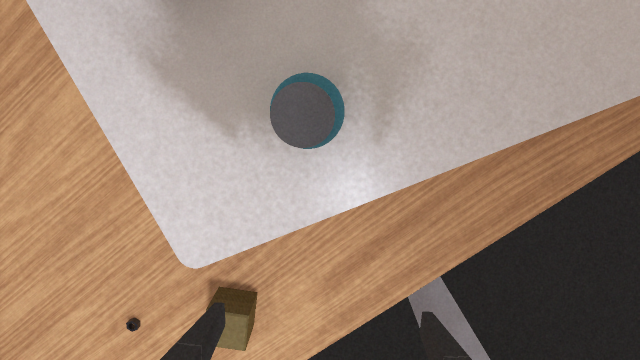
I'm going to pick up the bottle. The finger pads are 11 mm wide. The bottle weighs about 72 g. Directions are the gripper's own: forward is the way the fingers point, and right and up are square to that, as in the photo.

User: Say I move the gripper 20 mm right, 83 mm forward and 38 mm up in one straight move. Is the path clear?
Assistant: Yes.
